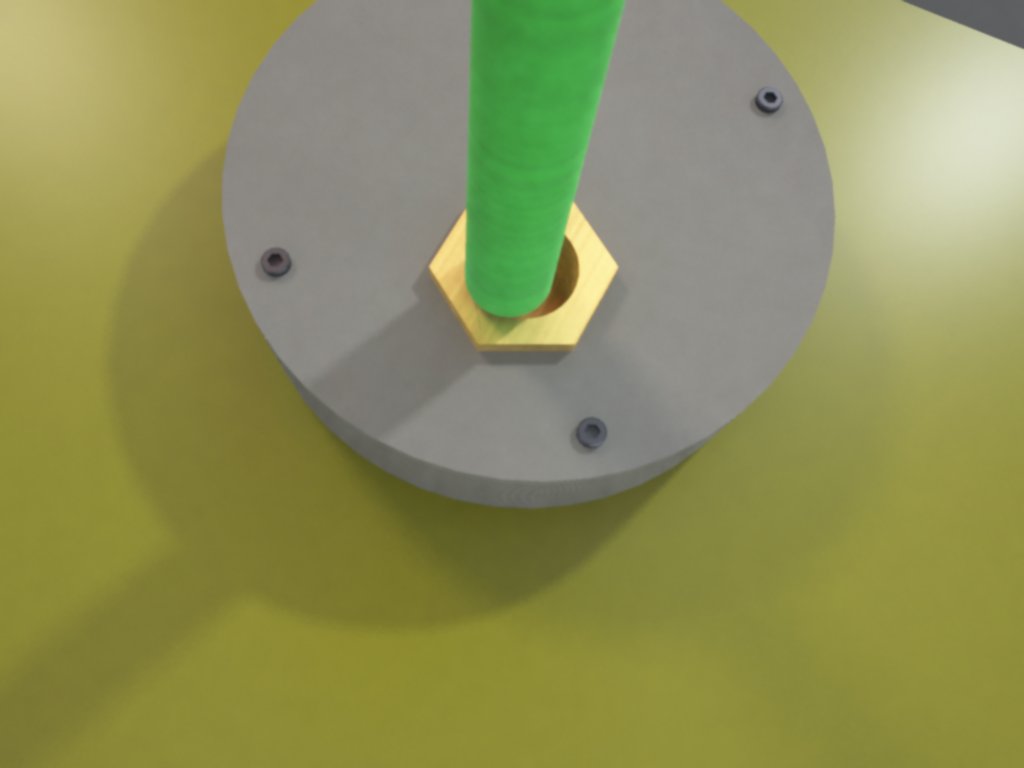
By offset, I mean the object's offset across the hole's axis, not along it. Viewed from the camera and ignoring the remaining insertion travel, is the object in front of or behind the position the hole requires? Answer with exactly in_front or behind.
in_front
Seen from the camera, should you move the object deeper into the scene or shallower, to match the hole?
Deeper
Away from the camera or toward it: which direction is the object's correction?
Away from the camera.
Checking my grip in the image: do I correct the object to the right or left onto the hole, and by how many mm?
Right, 2.5 mm
